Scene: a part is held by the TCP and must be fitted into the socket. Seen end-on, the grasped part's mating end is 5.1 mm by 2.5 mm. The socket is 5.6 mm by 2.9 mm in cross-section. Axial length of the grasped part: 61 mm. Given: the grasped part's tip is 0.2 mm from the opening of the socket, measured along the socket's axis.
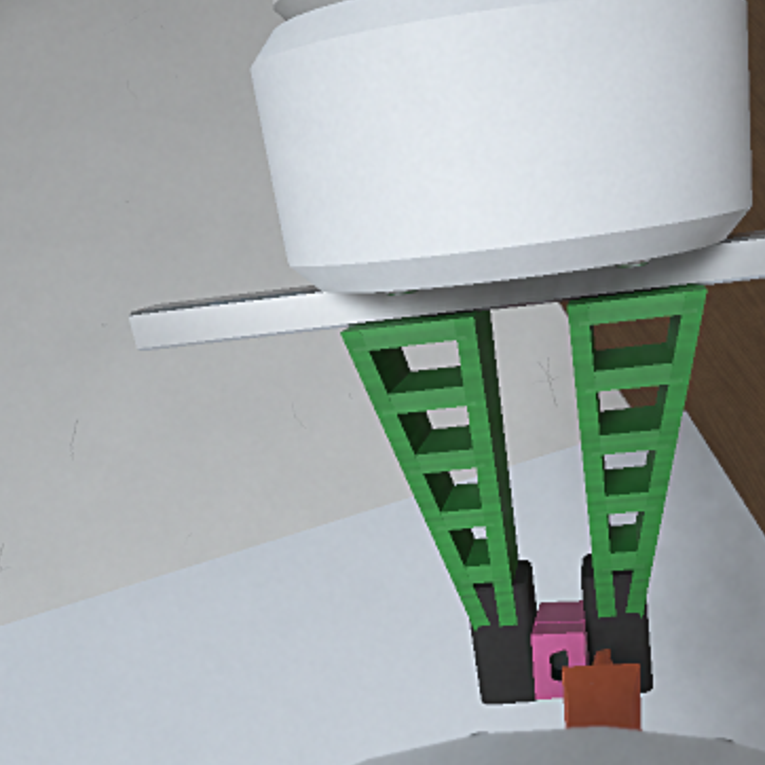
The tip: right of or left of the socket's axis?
Right
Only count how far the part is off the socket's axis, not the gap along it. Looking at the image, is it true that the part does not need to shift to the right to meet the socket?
Yes
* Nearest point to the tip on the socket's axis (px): (559, 666)
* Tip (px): (603, 662)
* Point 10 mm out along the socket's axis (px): (556, 684)
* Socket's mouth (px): (559, 666)
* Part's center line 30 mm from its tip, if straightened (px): (601, 722)
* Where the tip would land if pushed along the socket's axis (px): (603, 662)
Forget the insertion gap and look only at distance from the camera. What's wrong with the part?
Too close to the camera.
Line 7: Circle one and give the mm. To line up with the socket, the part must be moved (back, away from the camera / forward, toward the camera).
Back, away from the camera, 1.4 mm
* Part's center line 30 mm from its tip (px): (601, 722)
